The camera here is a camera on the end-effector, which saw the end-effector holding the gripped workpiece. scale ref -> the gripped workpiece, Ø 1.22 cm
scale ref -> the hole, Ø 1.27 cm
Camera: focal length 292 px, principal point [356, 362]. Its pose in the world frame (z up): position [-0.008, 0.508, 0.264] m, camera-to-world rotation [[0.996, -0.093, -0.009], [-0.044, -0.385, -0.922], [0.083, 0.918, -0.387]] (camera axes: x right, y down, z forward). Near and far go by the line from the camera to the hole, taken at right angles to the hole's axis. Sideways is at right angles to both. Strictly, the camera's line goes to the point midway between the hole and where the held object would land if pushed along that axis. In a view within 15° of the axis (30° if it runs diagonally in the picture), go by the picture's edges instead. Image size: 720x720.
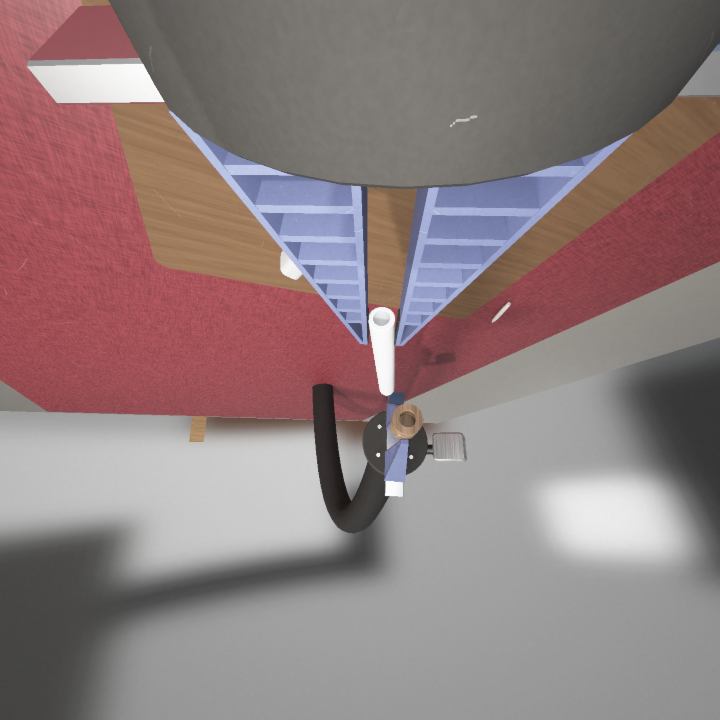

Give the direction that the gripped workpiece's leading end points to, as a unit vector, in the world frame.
[0.08, -1.00, -0.03]
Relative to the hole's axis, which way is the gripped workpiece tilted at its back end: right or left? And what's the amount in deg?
Left, 3.2°
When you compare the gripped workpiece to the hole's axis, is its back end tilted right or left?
Left
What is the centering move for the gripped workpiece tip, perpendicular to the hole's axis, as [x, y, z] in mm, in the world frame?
[13.6, 0.0, 26.4]
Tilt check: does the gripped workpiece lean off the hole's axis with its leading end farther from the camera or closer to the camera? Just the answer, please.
Farther
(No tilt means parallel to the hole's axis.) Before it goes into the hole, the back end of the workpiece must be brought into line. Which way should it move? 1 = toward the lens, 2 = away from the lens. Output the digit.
2
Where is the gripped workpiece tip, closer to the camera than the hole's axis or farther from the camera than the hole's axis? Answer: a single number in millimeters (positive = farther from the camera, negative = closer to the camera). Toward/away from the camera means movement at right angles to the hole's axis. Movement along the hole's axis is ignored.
18.1
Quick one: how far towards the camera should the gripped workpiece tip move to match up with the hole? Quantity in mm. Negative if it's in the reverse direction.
18.1
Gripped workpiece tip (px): [386, 388]
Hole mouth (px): [407, 418]
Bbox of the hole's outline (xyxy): [399, 410, 415, 426]
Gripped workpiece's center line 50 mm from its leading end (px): [385, 368]
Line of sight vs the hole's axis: 13.7°
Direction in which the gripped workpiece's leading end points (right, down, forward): [0.12, 0.35, 0.93]
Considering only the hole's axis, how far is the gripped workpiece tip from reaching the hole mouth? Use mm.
Unclear when looking along the axis: probably 0 to 11 mm. A look from the side would help.
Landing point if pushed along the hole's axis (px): [386, 388]
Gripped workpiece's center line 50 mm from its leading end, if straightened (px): [390, 365]
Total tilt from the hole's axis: 4.7°
